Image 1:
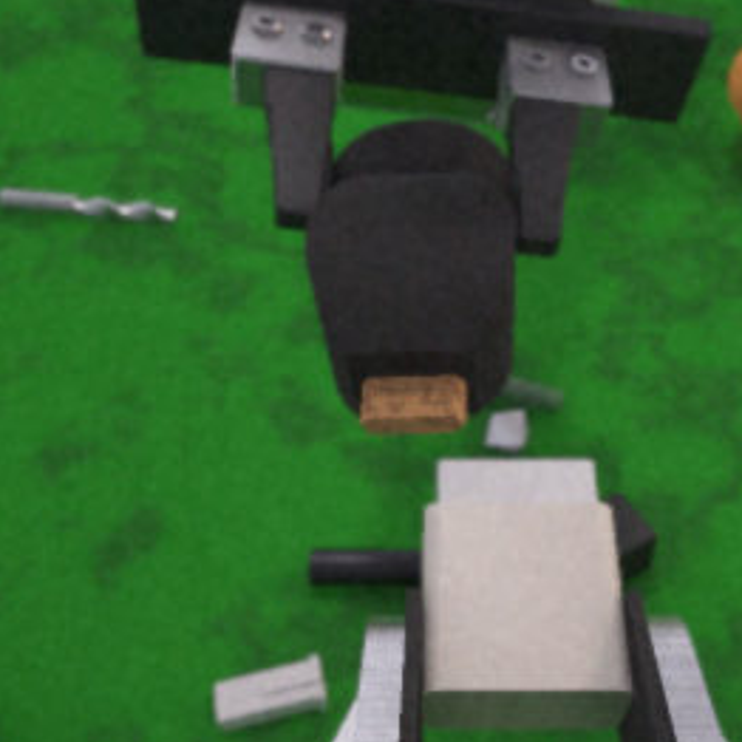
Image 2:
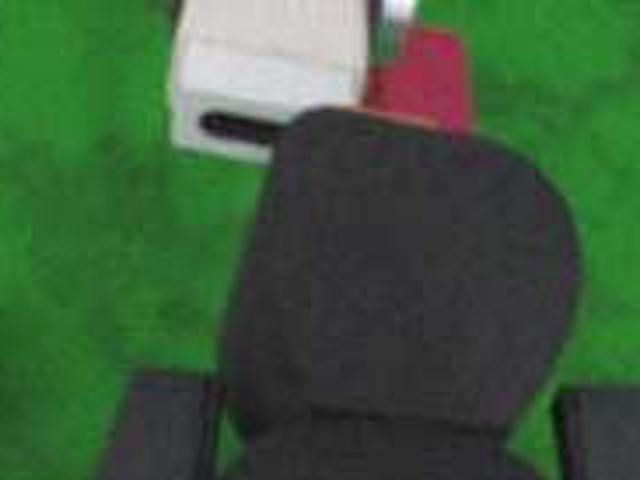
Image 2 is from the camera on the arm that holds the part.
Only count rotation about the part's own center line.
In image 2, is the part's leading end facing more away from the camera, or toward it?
Away
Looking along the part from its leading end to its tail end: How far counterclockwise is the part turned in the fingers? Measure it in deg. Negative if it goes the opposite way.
+11
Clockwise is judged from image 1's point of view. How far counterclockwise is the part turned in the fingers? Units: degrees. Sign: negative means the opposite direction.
+11
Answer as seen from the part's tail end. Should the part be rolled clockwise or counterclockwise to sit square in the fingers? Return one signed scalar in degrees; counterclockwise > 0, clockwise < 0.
+11
